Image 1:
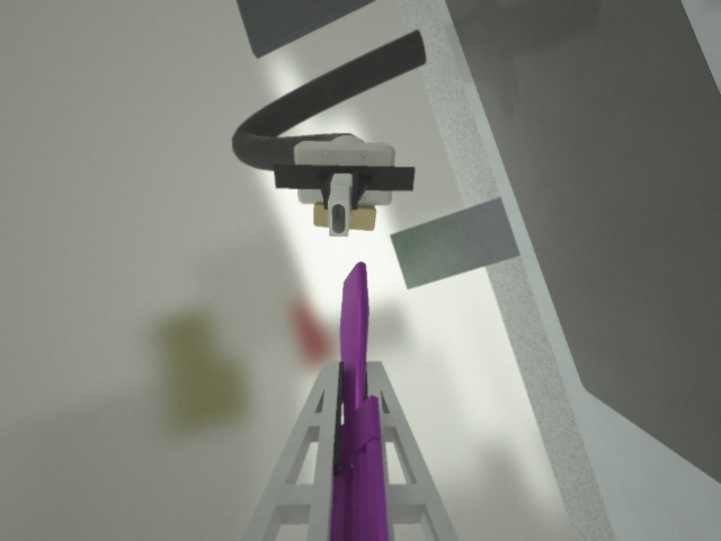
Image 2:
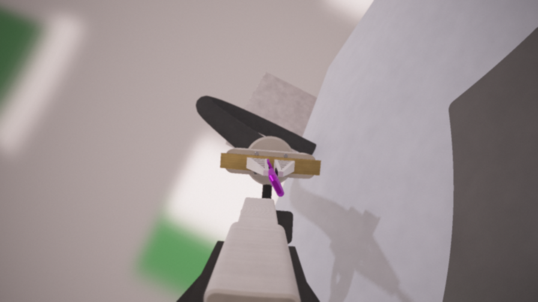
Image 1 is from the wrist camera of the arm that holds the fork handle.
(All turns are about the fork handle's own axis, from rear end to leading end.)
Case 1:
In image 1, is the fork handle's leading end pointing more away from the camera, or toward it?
Away

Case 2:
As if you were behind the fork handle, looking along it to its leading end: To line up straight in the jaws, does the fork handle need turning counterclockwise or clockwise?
Counterclockwise
